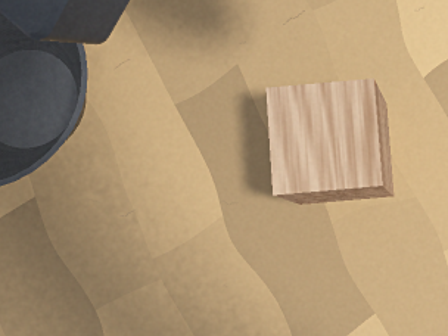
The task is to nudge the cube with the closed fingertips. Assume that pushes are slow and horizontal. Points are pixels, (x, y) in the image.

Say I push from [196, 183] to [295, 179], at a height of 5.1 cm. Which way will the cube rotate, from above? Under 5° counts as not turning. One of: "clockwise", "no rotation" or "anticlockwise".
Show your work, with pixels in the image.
In the image, it goes mostly right.
The center of mass is at [334, 145]. Projected to the push's height, it's at [327, 139].
The push's line passes below the center of mass.
Pushing right, below the center of mass, turns it counterclockwise.
Answer: anticlockwise
